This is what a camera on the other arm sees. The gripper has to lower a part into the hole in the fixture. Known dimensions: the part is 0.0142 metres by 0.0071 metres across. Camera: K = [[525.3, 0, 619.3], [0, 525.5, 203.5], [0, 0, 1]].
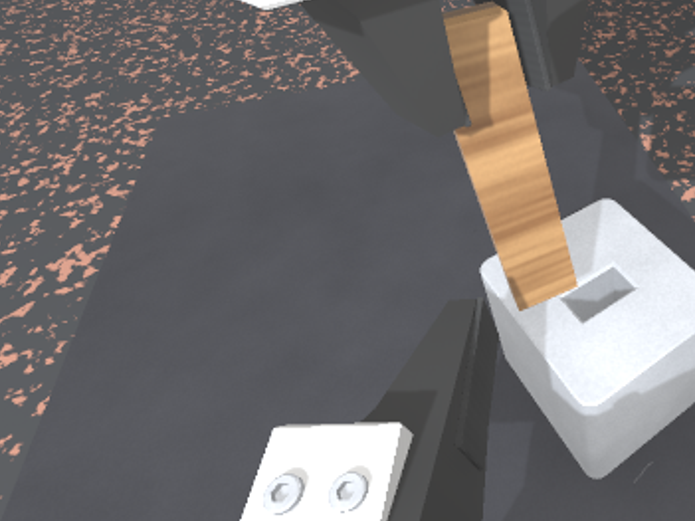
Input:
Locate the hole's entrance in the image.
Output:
(598,291)

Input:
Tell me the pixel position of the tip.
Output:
(545,292)

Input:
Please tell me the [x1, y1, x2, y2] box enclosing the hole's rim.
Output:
[561, 264, 635, 320]

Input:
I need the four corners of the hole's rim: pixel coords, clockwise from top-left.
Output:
(561,295), (613,264), (635,286), (582,320)

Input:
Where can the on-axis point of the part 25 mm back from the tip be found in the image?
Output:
(518,203)

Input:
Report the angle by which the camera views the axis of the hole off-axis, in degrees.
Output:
37

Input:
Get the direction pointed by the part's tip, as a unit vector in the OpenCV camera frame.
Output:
[0.15, 0.82, 0.55]

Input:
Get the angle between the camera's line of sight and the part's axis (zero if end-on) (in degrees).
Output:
49

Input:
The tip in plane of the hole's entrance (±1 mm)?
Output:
no

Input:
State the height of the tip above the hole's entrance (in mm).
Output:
7

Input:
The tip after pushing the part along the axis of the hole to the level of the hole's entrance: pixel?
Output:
(548,310)

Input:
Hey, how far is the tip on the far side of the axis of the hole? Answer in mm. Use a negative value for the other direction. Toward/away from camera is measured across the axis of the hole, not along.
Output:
-4

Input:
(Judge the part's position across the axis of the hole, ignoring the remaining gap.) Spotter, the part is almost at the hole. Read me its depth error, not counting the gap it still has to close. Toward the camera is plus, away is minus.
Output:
+4 mm

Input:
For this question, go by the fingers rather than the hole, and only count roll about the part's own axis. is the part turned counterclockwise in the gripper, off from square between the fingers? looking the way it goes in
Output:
no

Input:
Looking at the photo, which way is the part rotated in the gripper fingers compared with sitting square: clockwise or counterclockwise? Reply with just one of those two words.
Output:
clockwise

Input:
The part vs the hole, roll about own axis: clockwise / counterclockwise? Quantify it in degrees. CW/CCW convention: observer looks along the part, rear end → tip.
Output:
12° clockwise

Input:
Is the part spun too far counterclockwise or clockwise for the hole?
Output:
Clockwise

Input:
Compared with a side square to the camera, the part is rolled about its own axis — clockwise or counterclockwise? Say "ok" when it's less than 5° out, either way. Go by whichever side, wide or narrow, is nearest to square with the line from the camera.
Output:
counterclockwise

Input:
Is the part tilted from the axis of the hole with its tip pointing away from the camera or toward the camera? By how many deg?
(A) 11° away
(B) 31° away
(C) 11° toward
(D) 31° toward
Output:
C

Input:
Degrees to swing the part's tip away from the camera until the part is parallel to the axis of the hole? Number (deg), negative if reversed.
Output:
11
